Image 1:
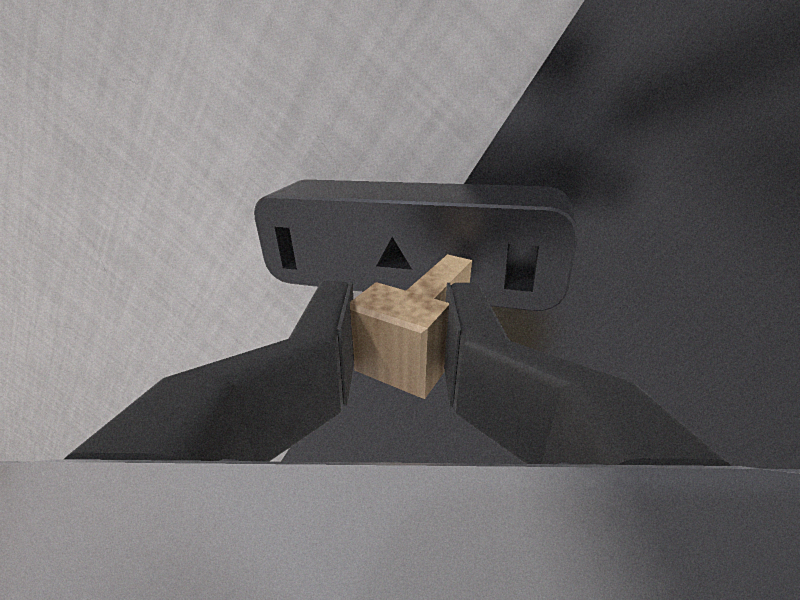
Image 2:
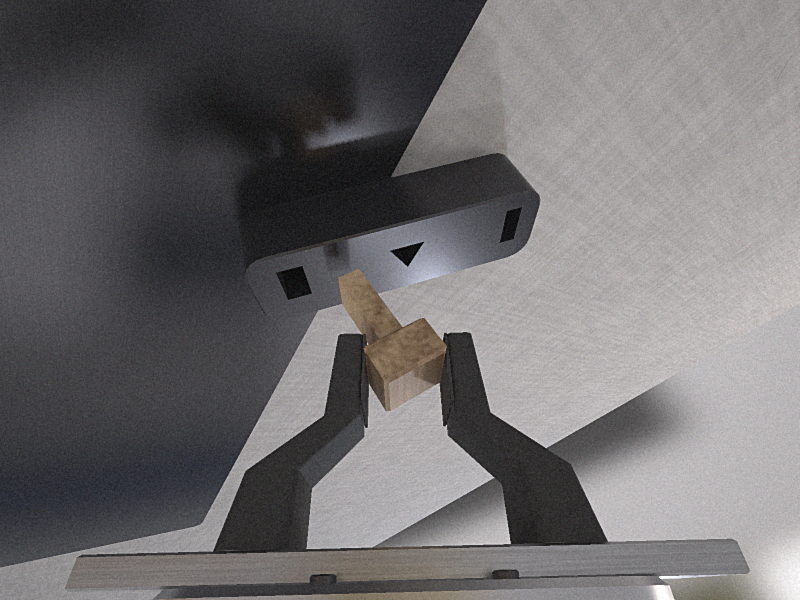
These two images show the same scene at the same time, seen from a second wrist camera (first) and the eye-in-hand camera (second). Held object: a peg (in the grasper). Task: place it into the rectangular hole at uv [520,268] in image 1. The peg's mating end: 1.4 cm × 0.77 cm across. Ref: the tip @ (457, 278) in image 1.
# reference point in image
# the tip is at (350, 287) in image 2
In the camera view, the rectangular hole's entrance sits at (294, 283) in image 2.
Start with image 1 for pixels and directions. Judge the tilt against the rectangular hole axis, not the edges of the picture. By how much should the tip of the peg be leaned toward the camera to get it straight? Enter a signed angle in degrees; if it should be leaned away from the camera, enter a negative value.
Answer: -3°

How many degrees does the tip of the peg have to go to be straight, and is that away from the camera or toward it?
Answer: 3°, away from the camera

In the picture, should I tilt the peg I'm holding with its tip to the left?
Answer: Yes

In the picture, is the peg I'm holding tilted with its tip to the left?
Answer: No

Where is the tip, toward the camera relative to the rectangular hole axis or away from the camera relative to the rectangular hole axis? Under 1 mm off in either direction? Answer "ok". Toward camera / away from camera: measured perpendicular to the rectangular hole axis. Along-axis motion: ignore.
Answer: Away

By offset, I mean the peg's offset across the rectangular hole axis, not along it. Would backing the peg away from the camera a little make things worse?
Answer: Yes

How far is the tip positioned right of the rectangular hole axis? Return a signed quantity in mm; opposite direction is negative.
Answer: -17.3
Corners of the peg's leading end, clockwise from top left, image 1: (447, 254), (472, 260), (467, 302), (444, 295)
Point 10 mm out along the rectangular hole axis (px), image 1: (519, 282)
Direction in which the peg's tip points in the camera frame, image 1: [0.50, -0.45, 0.74]
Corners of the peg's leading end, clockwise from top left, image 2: (337, 277), (359, 268), (362, 295), (342, 304)
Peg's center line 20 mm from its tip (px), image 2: (380, 329)
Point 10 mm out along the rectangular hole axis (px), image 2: (299, 305)
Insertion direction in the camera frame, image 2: [-0.31, -0.76, 0.57]
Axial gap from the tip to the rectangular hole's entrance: 9.0 mm
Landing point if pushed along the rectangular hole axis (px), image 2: (344, 268)
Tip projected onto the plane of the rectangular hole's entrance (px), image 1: (462, 266)

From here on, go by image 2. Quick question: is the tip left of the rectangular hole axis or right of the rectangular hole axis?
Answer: Right

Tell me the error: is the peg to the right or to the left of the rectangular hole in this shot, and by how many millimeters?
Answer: To the right, 17.6 millimeters
